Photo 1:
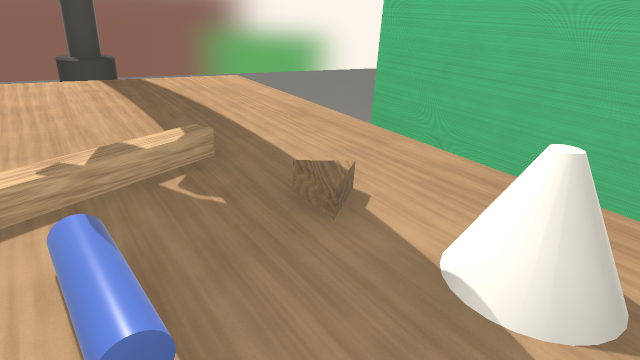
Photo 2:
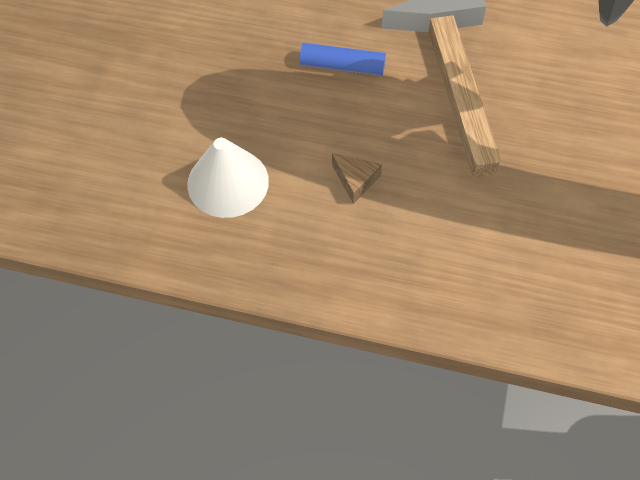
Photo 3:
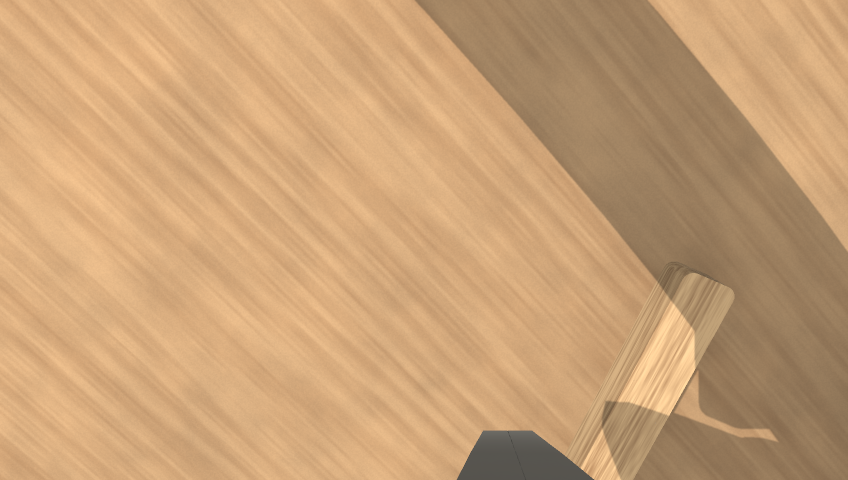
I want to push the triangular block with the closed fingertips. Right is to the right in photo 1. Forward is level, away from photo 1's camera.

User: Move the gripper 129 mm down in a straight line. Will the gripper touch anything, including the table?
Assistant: No
